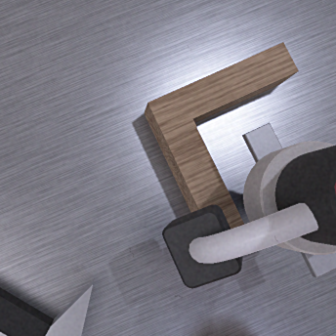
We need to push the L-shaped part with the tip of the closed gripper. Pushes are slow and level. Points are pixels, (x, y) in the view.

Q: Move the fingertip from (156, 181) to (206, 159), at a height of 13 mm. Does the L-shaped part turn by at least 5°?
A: Yes
